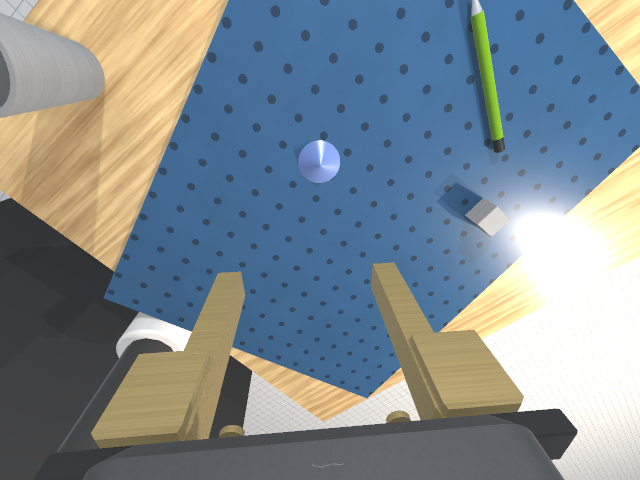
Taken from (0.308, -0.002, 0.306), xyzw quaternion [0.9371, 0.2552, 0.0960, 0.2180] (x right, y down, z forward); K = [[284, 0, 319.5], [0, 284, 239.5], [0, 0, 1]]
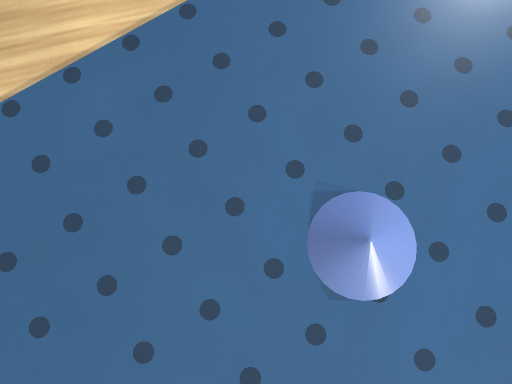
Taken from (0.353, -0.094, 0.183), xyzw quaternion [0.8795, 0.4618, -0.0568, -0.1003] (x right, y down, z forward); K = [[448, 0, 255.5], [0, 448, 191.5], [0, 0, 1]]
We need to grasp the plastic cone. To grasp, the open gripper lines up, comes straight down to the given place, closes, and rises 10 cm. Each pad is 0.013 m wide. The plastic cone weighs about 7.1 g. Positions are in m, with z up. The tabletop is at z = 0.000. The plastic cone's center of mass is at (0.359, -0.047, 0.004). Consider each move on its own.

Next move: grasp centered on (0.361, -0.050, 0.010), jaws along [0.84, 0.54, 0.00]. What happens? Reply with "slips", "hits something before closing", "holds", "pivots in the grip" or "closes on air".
slips

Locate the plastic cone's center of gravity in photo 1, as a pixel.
(319, 163)

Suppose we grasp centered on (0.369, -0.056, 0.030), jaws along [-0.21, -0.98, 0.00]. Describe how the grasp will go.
The fingers miss it, and close on air.
